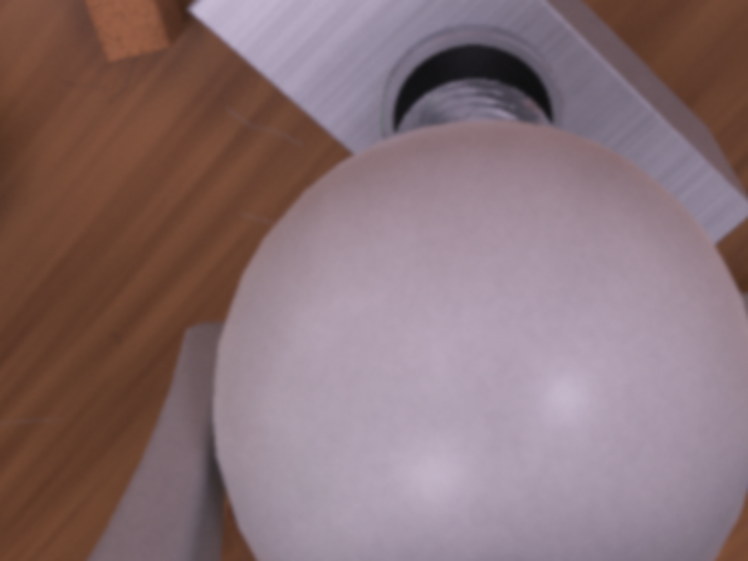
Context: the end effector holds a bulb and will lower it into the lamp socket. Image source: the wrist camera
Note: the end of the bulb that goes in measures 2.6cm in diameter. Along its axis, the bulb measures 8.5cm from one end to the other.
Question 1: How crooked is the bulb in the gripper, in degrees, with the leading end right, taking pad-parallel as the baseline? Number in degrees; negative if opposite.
0
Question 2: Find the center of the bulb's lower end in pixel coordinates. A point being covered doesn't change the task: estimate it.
(475, 155)
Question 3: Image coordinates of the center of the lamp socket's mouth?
(473, 120)
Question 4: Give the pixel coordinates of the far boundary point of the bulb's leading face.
(478, 223)
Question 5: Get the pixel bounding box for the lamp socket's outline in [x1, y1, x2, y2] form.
[393, 45, 552, 192]
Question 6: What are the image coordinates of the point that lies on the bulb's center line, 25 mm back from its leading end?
(479, 231)
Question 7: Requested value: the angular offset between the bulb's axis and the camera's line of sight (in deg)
24
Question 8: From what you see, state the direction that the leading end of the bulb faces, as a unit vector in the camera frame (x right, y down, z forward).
[-0.04, -0.34, 0.94]
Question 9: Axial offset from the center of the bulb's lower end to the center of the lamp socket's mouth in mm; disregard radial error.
14.0 mm
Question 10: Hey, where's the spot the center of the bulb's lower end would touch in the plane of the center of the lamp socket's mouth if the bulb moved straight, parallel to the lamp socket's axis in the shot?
(473, 120)
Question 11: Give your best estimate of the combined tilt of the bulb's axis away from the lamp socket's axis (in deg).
0
